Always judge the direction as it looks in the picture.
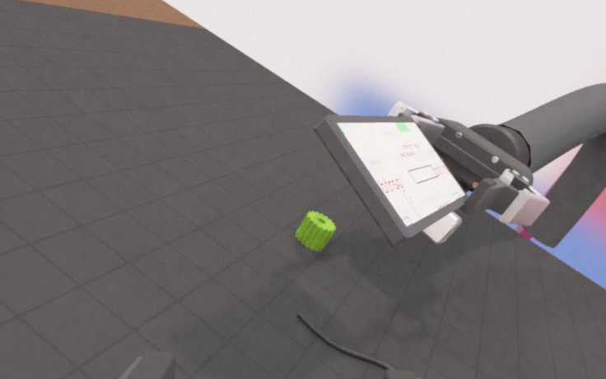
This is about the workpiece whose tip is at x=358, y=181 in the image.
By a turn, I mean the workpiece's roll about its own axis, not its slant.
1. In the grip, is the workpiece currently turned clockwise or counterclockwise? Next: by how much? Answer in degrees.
clockwise, 20 deg
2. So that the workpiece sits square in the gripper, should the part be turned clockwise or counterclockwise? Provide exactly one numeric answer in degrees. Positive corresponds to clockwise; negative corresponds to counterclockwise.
-20
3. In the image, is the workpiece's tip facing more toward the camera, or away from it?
toward
